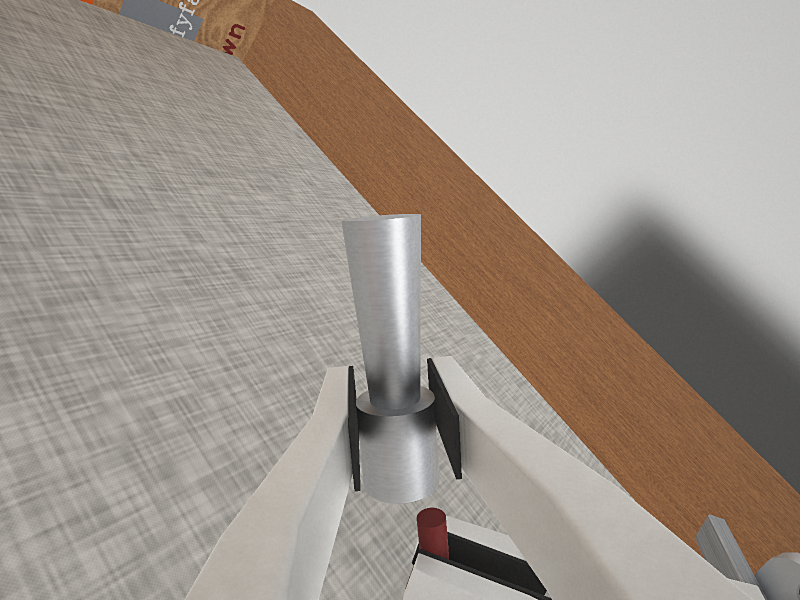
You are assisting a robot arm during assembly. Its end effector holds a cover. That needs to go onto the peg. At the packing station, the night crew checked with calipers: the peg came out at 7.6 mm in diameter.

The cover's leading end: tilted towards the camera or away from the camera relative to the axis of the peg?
Towards
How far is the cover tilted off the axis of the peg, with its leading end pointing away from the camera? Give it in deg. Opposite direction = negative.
-3
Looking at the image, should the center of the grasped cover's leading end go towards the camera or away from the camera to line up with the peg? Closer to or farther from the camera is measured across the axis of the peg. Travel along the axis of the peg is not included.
Towards
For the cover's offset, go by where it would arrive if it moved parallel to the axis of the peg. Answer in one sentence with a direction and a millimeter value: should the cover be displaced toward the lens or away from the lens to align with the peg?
It should be displaced 2.4 mm toward the lens.
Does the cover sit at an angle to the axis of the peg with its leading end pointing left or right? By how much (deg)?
1 deg left
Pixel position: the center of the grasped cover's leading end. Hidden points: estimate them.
[401, 481]
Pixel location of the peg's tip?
[431, 517]
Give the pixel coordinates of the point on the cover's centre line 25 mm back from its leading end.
[394, 389]
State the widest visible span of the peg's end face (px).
29
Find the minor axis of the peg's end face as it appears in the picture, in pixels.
20
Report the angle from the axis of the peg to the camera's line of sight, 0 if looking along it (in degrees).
51
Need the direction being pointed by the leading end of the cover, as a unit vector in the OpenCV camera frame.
[0.07, 0.97, 0.22]
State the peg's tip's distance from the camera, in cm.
14.3 cm
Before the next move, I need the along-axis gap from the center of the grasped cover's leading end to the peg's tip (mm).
9.7
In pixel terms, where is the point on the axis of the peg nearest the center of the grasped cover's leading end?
[428, 484]
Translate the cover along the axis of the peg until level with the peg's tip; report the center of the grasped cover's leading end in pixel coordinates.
[404, 513]
